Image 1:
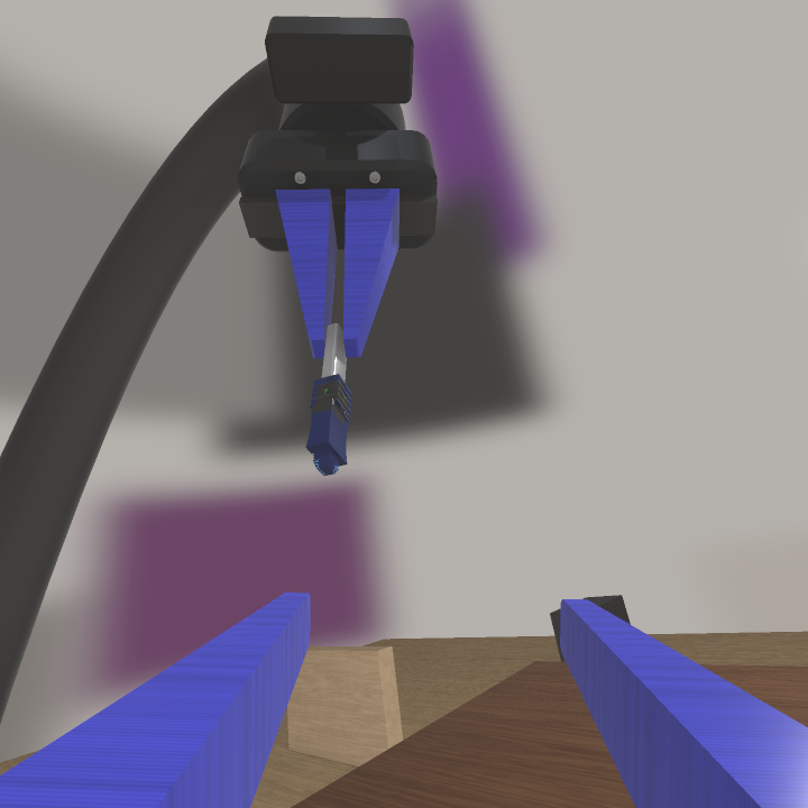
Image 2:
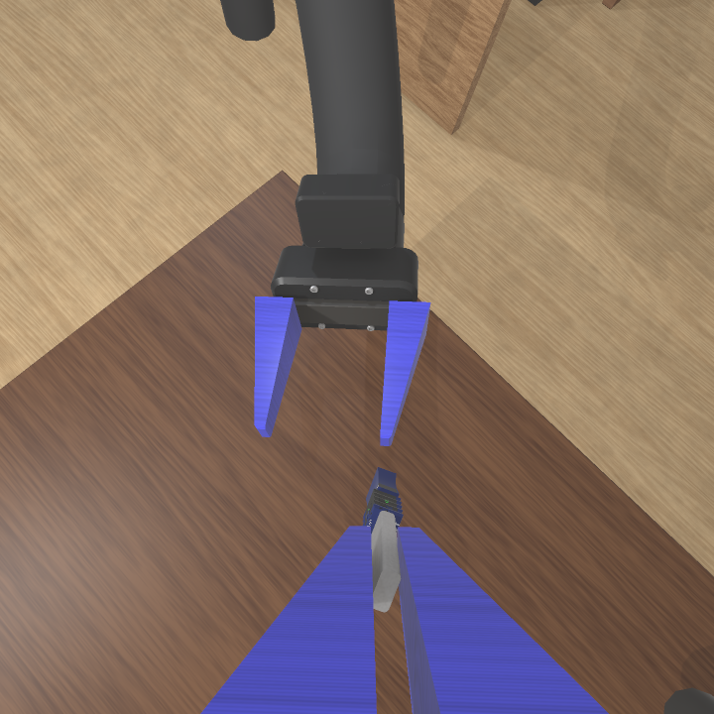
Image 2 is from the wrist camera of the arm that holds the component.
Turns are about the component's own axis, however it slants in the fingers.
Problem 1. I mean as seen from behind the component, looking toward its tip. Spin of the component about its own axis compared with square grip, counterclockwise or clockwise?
Clockwise

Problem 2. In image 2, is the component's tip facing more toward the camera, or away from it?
Away

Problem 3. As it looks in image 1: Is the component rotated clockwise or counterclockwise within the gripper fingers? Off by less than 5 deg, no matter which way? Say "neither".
Counterclockwise

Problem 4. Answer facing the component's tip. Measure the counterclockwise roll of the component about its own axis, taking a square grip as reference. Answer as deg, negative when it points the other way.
19

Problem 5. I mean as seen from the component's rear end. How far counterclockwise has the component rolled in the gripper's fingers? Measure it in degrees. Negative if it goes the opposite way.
-19
